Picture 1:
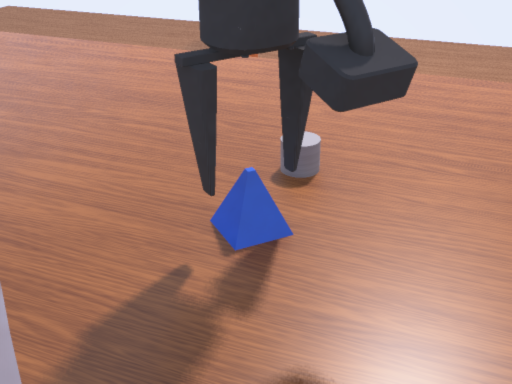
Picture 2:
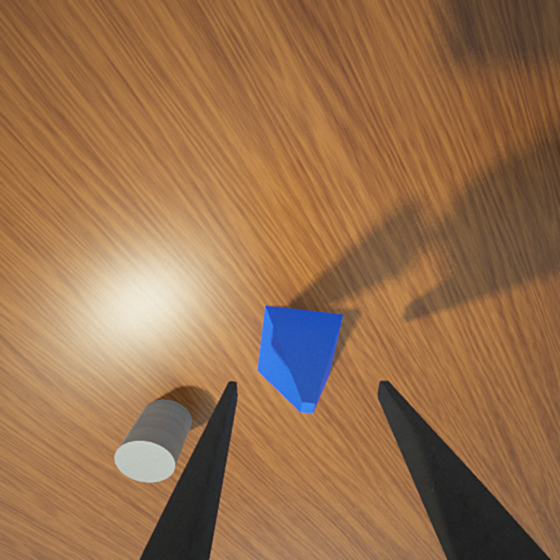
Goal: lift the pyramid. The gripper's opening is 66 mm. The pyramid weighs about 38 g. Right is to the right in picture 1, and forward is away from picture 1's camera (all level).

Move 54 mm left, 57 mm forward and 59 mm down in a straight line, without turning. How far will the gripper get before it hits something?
About 68 mm
